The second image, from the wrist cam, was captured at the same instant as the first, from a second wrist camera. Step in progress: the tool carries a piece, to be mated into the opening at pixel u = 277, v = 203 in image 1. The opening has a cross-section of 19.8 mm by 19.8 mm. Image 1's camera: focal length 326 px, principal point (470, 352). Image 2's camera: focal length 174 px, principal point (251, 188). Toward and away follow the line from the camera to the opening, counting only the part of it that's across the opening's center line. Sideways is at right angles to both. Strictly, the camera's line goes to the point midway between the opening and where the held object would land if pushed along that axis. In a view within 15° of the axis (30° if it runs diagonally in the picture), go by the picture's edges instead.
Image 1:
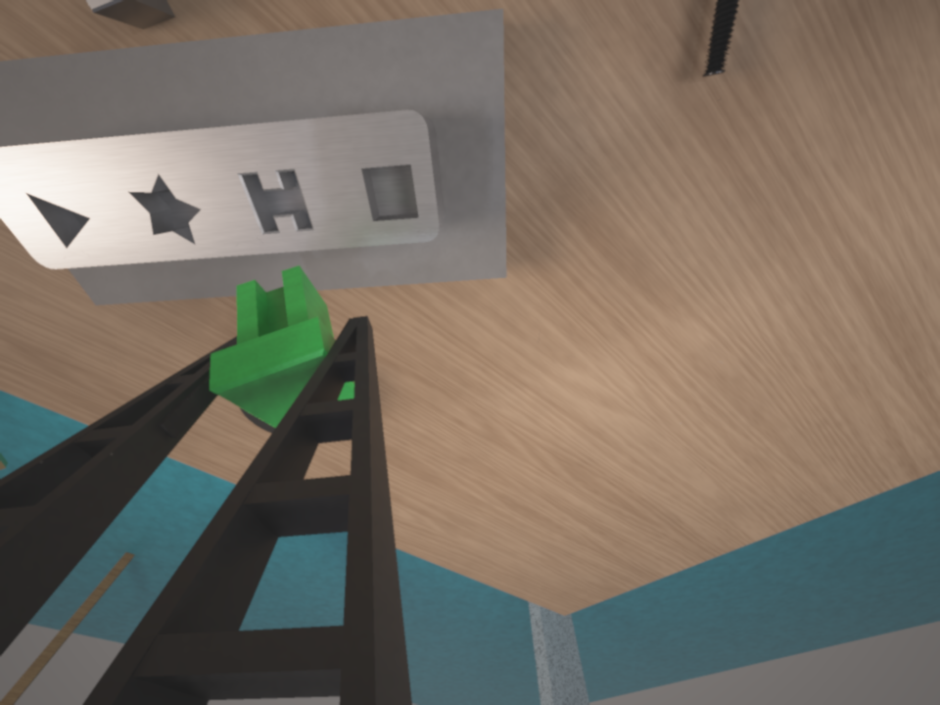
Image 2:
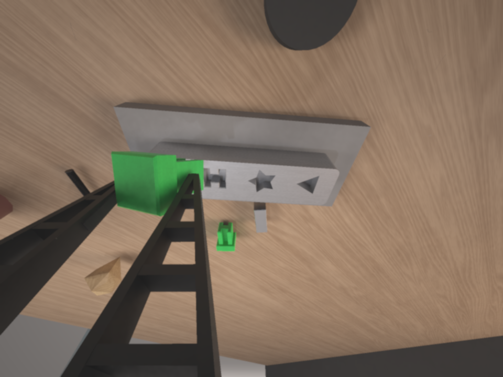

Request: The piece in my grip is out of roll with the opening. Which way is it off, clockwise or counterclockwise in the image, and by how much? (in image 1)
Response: Counterclockwise, by 5°.

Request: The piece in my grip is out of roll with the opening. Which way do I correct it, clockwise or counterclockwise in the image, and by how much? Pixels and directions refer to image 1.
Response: Clockwise, by 5°.

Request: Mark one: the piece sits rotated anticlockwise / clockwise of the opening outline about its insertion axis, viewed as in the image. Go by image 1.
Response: anticlockwise

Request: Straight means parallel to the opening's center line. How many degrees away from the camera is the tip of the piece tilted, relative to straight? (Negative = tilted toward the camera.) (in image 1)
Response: 13°

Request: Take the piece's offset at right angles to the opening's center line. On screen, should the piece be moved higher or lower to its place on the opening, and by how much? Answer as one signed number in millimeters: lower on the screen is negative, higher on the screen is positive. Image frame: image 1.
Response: +26 mm

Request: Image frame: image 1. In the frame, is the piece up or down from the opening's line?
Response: It's down from the line in the frame.

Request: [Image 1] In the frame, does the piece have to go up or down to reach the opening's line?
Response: It has to go up in the frame.

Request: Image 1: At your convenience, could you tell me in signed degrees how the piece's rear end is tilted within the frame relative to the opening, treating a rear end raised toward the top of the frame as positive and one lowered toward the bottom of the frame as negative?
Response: -29°
